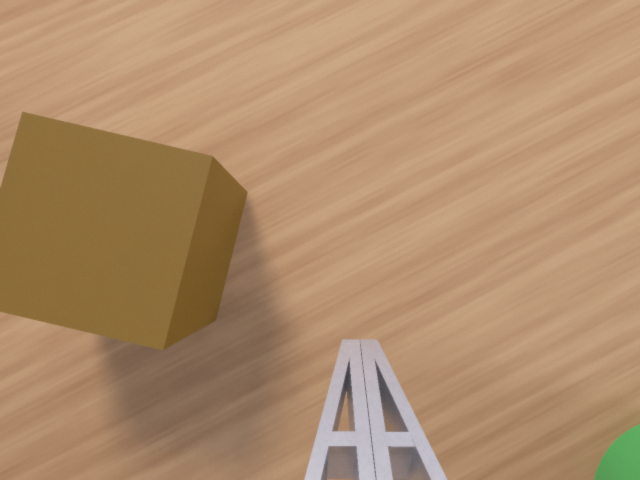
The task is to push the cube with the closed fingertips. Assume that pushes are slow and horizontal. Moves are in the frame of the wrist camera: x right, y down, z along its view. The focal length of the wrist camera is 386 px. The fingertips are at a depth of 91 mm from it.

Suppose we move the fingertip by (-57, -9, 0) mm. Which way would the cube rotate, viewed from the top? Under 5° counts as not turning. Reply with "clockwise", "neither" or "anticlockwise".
clockwise

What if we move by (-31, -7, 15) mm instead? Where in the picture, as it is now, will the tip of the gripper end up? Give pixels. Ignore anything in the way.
(241, 315)

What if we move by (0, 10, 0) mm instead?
(358, 399)

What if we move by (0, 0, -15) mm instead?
(365, 378)

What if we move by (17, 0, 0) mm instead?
(428, 355)

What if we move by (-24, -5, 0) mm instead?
(256, 336)
